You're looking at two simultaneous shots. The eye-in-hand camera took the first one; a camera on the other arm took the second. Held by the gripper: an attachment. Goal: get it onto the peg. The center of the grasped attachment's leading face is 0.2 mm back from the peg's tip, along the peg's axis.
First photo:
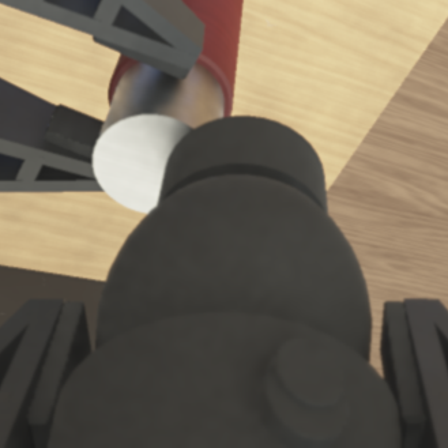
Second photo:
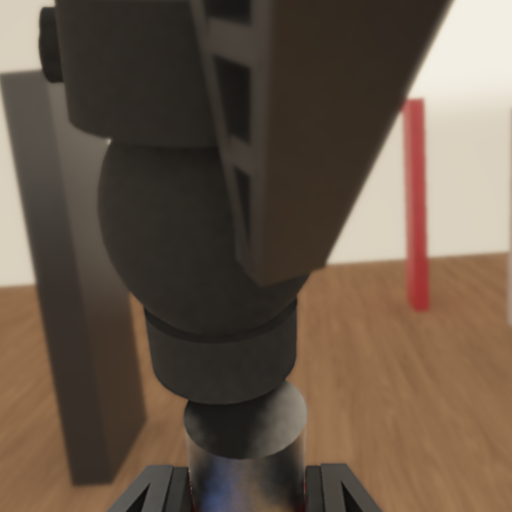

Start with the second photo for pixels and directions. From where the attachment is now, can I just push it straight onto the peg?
No. Shift the attachment 2.7 mm to the right and 13.4 mm nearer to the camera. Then guide it straight on.
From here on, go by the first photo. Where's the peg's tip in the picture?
[154, 166]
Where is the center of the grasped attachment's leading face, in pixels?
[244, 181]
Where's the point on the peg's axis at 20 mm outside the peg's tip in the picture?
[131, 263]
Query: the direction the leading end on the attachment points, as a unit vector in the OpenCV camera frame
[-0.01, -0.46, 0.89]
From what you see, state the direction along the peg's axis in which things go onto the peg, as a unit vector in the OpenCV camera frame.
[0.00, -0.47, 0.88]
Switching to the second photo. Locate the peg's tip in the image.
[245, 410]
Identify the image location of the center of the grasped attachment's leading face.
[225, 354]
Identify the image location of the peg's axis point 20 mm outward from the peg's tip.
[240, 298]
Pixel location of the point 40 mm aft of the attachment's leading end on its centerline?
[209, 118]
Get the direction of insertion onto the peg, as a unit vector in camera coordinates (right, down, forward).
[0.00, 0.87, 0.50]
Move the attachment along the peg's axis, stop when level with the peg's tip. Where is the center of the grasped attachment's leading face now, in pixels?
[225, 355]
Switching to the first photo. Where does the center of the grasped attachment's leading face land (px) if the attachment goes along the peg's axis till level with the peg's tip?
[244, 180]
